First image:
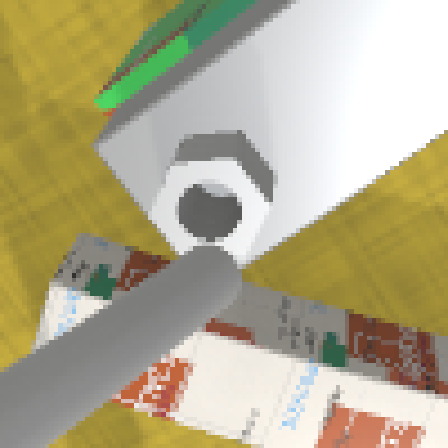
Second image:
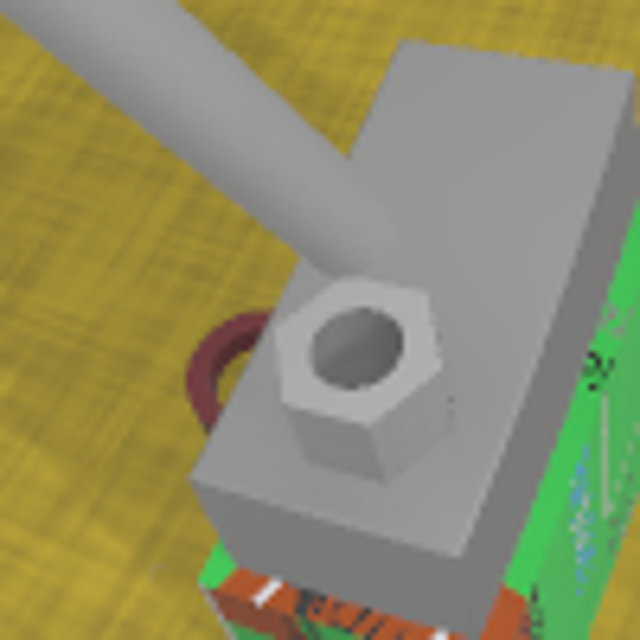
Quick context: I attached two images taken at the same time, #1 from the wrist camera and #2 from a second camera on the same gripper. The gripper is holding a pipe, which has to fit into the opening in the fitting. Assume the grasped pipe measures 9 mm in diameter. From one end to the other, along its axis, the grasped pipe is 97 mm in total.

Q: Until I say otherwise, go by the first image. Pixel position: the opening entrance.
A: (209, 211)

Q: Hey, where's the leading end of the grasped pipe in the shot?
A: (211, 276)

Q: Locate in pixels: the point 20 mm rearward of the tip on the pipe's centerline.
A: (133, 332)

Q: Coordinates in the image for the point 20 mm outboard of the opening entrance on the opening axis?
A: (191, 270)

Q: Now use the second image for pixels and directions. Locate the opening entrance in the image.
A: (356, 348)

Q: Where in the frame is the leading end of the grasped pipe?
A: (352, 233)

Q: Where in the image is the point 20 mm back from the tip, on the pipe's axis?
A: (234, 130)

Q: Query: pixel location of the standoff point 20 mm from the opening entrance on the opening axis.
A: (320, 231)

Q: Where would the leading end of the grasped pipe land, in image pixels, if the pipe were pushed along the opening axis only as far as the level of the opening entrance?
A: (384, 343)

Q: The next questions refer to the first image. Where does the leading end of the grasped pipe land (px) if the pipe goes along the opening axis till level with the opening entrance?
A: (225, 220)

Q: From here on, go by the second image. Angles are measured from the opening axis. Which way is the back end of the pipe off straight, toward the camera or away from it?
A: Toward the camera, by 2°.

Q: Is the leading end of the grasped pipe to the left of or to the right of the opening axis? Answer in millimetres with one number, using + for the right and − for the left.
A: +2.8

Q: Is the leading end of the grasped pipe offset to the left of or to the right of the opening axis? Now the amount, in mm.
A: 2.8 mm right

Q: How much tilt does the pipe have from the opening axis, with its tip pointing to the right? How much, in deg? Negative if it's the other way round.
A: +20

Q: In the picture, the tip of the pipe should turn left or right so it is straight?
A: left
